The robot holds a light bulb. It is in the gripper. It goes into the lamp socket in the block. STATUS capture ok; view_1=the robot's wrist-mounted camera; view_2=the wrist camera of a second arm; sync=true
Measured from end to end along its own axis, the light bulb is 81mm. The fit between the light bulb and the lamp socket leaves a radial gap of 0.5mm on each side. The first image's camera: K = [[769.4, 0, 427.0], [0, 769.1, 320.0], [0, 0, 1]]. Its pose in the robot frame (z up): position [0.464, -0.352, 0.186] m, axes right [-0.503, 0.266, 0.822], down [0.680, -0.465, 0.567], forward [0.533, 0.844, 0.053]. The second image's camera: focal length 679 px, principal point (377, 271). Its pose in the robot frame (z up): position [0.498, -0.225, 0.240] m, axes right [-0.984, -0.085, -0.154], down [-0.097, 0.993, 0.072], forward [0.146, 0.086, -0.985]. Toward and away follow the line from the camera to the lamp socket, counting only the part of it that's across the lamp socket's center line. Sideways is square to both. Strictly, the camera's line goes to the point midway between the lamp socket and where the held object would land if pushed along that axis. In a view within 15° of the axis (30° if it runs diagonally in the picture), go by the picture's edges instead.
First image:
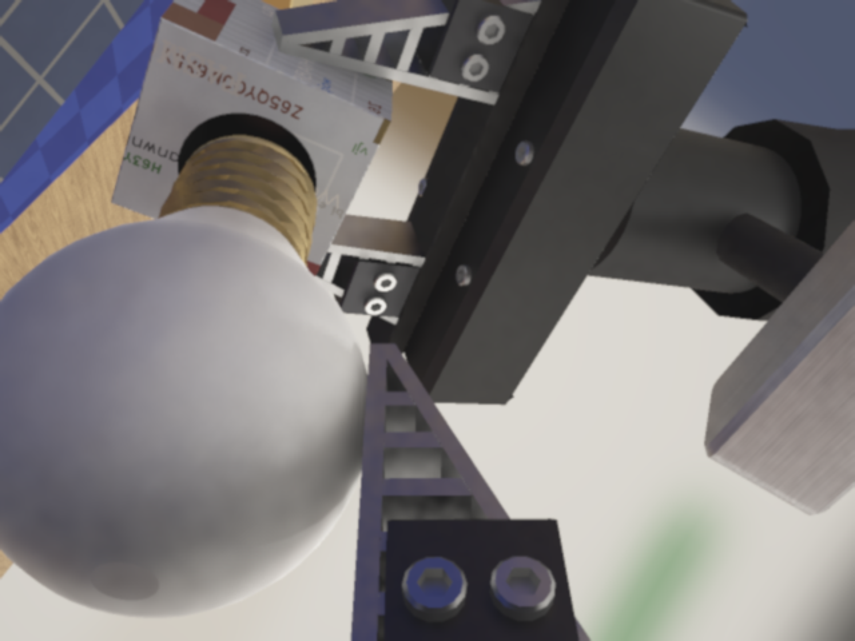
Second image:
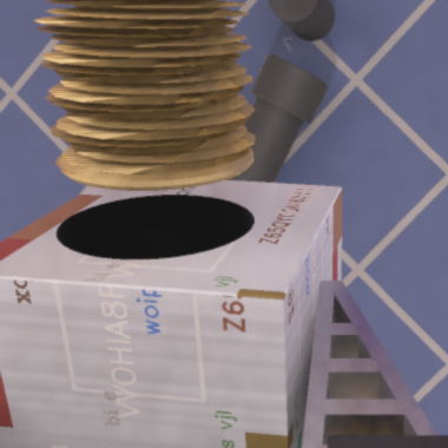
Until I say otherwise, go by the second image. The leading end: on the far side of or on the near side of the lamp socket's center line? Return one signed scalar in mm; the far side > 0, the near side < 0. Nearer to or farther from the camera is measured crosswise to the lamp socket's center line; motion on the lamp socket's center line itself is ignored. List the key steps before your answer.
The second image: leading end at (160, 165), lamp socket at (159, 223)
The first image: leading end at (249, 195), lamp socket at (247, 177)
Let g be the gap along the axis, d the offset away from the second image's camera, and s the offset to the right in the second image
s ≈ 1.0 mm
In the second image it looks 7.8 mm out along the axis: 0.94 g + 0.33 d = 7.8
In the first image it looks 1.3 mm across the axis (right is positive): -0.93 d - 0.37 s = 1.3
Solving: g = 8.9 mm, d = -1.8 mm
Final answer: -1.8
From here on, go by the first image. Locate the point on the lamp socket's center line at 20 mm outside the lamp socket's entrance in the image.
(229, 232)
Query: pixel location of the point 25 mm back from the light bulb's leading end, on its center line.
(224, 273)
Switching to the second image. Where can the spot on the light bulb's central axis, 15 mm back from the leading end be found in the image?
(149, 49)
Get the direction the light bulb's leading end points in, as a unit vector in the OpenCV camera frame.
[-0.03, 0.91, 0.41]
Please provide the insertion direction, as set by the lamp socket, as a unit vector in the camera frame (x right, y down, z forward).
[-0.03, 0.91, 0.41]
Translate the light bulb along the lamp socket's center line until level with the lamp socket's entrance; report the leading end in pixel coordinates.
(167, 226)
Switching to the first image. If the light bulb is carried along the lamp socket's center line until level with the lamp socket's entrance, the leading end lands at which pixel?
(256, 173)
